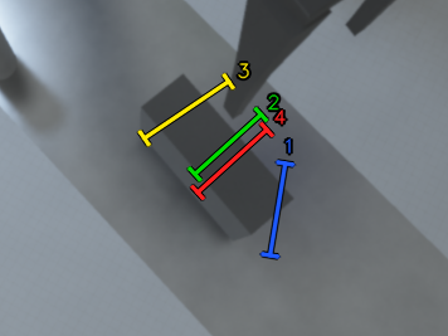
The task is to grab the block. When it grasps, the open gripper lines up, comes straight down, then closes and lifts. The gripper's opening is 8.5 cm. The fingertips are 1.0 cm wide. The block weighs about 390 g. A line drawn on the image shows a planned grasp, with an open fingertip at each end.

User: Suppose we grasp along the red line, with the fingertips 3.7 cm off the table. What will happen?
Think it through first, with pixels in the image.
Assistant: Open fingertips: [197, 192] and [266, 129]
Way in: clear.
The fingers overlap it by 3.1 cm from their tips.
Width at the pads: 4.6 cm
Once gripped, the pads press on it head-on.
Weight: about 390 g
Center of mass: [209, 162], 1.3 cm horizontally from the middle of where it's gripped
The pads can hold that.
Answer: It's held firmly, and lifts cleanly.
